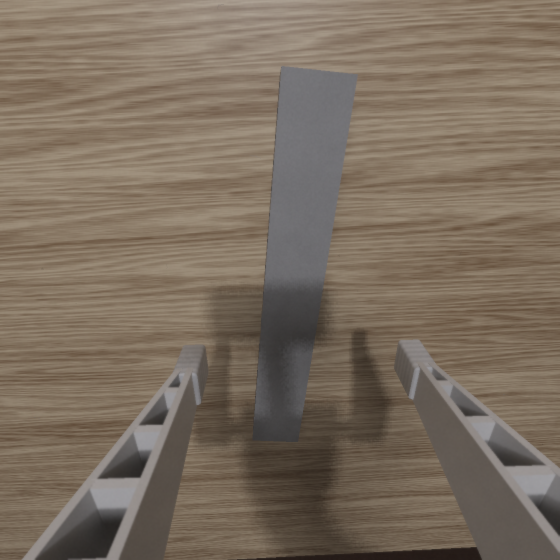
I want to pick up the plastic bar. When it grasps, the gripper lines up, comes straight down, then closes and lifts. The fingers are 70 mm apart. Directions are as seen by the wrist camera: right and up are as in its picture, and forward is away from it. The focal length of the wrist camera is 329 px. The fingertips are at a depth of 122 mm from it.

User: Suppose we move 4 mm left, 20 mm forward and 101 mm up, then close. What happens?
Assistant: It's held firmly, and lifts cleanly.

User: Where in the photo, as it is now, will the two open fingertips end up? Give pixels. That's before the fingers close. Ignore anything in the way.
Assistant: (209, 114) and (370, 113)

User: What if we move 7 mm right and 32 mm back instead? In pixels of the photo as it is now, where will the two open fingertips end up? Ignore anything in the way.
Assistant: (206, 387) and (461, 381)

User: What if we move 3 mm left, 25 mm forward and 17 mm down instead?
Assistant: (212, 383) and (368, 379)
